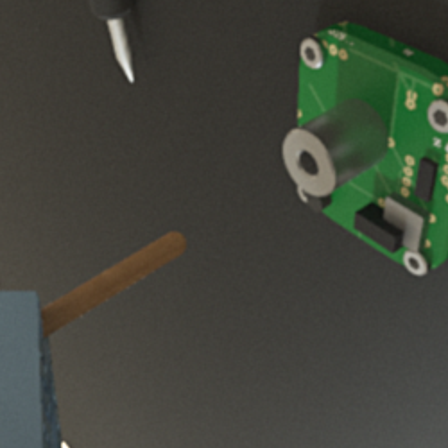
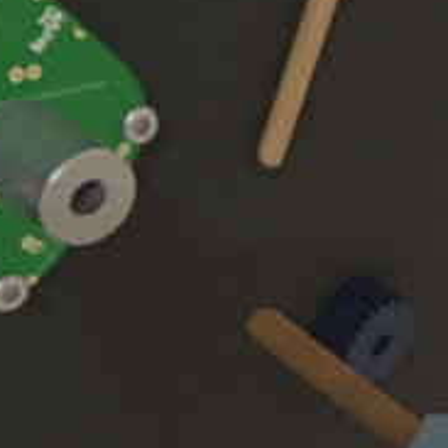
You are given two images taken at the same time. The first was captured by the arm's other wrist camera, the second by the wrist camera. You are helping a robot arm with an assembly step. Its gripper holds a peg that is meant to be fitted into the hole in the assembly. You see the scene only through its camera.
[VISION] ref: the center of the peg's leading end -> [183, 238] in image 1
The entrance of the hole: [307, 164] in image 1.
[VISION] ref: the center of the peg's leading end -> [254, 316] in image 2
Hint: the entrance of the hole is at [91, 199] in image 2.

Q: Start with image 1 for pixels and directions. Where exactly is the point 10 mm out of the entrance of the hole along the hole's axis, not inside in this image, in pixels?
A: [267, 188]
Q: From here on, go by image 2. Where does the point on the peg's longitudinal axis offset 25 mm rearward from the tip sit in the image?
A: [404, 433]
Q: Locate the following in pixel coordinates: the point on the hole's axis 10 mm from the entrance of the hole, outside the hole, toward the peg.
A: [144, 237]
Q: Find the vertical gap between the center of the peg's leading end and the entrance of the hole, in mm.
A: 29.5 mm
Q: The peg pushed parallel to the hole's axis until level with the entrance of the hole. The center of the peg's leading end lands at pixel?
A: [91, 200]
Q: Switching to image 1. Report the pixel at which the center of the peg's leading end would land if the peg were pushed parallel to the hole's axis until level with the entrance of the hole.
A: [307, 164]
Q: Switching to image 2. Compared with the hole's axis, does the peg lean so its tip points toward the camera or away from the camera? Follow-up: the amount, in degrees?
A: Toward, 2.3°
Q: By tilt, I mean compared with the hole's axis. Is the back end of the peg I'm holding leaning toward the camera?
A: No.
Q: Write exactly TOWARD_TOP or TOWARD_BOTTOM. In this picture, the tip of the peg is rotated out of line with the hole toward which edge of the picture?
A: TOWARD_TOP
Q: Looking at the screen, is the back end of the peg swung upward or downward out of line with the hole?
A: downward
